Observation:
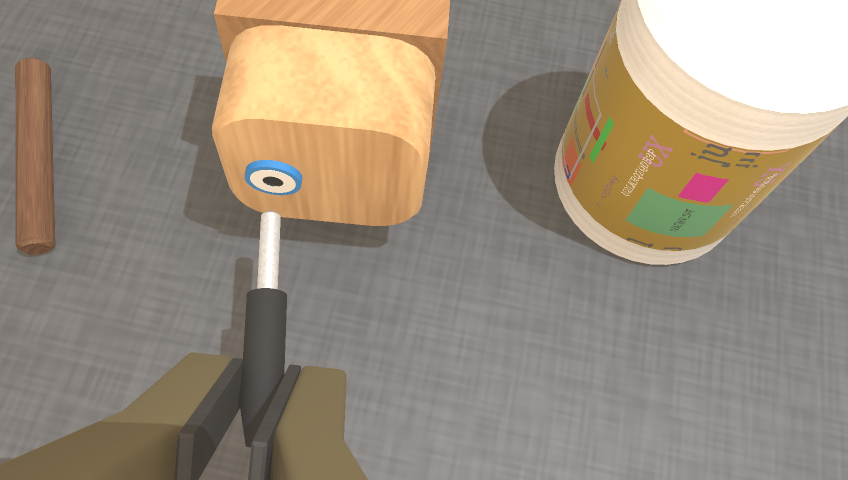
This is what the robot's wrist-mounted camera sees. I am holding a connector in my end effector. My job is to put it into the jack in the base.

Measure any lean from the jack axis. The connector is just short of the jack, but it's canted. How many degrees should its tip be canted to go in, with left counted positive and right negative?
-6°
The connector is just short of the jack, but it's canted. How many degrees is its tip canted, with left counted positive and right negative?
+6°
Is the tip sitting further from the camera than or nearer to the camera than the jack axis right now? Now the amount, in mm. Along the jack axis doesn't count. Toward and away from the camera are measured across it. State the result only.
further, 3.6 mm
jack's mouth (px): (272, 181)
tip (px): (271, 213)
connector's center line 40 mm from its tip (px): (261, 406)
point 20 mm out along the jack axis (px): (256, 270)
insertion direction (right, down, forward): [0.07, -0.90, 0.43]
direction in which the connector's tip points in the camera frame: [-0.04, -0.91, 0.42]
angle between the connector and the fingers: 55°
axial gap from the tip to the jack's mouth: 5.6 mm
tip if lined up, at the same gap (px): (268, 205)
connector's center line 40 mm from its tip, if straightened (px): (236, 405)
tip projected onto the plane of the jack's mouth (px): (275, 190)
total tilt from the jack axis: 7°
